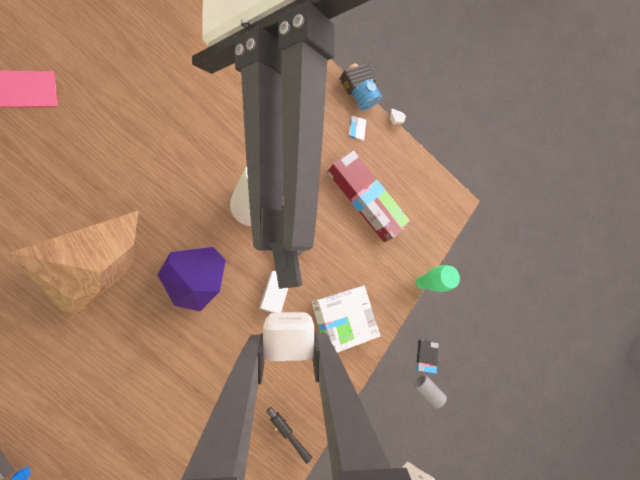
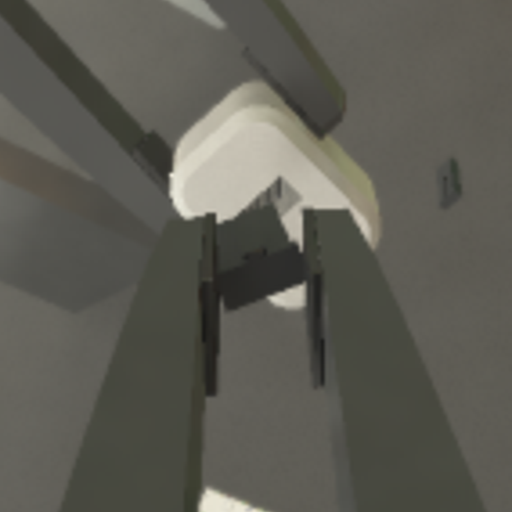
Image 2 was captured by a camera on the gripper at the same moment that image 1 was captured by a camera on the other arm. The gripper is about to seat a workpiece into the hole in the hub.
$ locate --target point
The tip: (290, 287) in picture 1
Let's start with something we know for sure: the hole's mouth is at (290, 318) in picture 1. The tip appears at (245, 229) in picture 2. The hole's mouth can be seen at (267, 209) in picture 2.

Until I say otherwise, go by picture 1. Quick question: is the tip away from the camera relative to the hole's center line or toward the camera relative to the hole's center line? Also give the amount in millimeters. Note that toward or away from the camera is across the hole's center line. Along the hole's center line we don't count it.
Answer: Toward, 4.8 mm

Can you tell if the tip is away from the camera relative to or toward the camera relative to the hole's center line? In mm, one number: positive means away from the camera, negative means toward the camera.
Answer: -4.8

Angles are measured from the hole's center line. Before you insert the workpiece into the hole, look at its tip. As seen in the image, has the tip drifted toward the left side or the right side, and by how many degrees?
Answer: The right side, 9 degrees

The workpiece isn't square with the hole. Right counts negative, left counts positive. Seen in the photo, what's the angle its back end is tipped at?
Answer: 9°

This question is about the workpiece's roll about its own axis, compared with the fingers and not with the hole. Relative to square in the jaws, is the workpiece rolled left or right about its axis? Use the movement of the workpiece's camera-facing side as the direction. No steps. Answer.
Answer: Right

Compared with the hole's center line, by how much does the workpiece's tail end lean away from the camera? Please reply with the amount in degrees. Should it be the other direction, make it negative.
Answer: 0

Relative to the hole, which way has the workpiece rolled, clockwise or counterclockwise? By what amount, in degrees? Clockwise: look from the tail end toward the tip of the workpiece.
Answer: Clockwise, 26 degrees

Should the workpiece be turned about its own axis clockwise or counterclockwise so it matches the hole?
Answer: Counterclockwise
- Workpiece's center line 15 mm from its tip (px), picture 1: (285, 256)
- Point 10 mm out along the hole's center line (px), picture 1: (290, 298)
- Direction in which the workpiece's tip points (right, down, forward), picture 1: [0.16, 0.99, 0.00]
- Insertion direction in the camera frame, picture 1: [0.00, 1.00, -0.02]
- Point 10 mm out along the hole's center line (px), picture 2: (267, 233)
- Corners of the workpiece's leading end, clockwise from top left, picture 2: (206, 226), (273, 202), (283, 232), (216, 257)
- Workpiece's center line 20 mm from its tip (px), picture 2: (260, 272)
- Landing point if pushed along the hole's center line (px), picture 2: (246, 190)
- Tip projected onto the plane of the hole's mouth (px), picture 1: (290, 320)

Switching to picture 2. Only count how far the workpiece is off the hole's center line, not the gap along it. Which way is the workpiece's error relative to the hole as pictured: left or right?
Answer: Left

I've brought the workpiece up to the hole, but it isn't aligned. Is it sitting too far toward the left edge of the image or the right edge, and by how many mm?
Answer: The left edge, 3.5 mm

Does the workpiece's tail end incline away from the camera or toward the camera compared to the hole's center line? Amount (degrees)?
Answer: Toward, 6 degrees

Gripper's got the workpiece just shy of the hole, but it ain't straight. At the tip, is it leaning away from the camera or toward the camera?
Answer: Away
